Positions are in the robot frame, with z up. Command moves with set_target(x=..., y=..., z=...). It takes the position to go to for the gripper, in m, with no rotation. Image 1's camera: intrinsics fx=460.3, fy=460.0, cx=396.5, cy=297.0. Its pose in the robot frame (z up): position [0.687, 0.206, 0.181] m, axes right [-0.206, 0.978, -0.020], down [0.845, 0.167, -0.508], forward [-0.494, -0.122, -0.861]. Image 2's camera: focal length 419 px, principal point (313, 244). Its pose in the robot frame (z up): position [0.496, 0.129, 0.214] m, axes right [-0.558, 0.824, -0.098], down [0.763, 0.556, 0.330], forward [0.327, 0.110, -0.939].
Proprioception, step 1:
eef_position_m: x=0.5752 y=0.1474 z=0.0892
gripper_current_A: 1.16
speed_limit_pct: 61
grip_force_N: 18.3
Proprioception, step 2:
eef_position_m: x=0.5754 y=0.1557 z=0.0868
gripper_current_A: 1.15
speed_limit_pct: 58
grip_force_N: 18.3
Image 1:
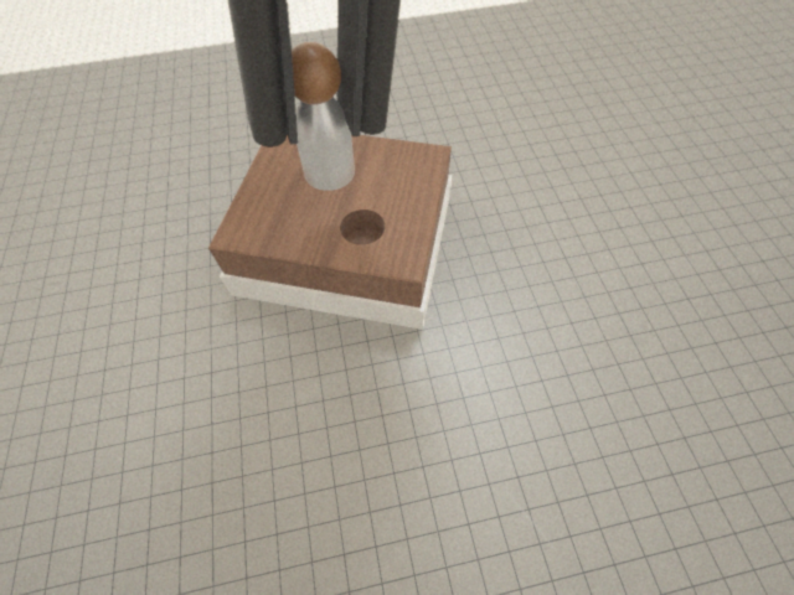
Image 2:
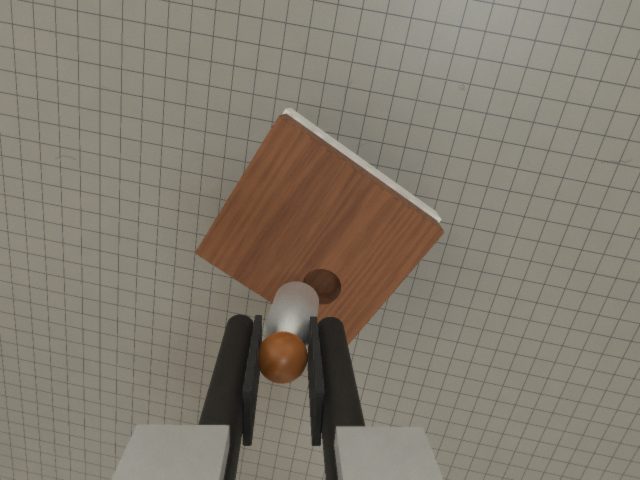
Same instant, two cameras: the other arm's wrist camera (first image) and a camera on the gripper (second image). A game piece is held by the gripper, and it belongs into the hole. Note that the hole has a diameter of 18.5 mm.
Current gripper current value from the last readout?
1.15 A

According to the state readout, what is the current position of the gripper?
x=0.5754 y=0.1557 z=0.0868

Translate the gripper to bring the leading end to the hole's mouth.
set_target(x=0.5760, y=0.1656, z=0.0596)

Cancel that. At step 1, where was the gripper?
x=0.5752 y=0.1474 z=0.0892

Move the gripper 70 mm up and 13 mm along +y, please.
set_target(x=0.5754, y=0.1687, z=0.1568)
